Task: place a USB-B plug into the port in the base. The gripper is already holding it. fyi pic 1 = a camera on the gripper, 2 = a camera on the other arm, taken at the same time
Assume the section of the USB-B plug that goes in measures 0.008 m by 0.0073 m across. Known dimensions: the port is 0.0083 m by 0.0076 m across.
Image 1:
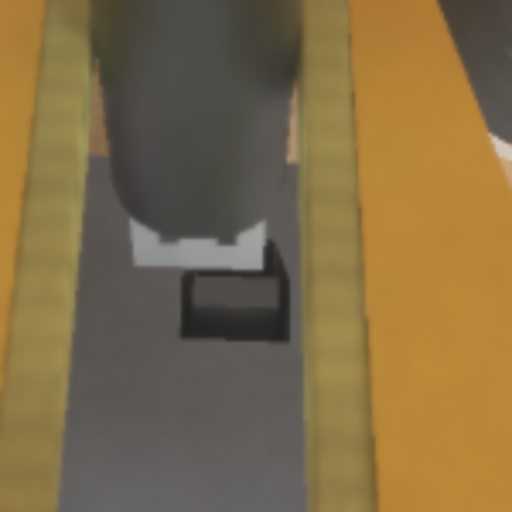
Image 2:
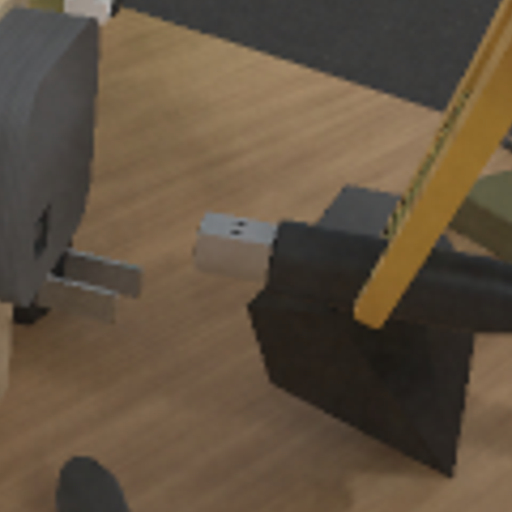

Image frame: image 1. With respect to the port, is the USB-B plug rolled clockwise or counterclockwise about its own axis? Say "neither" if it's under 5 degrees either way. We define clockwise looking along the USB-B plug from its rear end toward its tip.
neither

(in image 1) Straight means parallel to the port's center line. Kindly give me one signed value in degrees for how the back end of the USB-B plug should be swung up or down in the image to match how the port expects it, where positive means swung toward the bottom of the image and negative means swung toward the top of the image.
+2°

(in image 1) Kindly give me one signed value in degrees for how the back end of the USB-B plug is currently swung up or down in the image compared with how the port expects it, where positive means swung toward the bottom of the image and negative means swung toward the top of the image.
-2°

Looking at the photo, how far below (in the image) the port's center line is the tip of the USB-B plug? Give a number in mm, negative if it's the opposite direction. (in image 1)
+2

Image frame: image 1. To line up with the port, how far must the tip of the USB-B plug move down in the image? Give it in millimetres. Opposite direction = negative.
-2
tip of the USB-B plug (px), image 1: (199, 211)
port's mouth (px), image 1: (235, 288)
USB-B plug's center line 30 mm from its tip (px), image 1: (196, 15)
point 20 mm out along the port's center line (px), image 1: (242, 208)
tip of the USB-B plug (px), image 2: (198, 242)
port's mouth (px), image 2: (42, 234)
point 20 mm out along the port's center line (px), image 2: (165, 254)
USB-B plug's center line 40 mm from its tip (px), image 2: (449, 289)
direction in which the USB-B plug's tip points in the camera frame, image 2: [-0.95, -0.18, 0.26]
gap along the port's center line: 25 mm
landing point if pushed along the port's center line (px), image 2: (47, 217)
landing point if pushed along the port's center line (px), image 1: (198, 311)
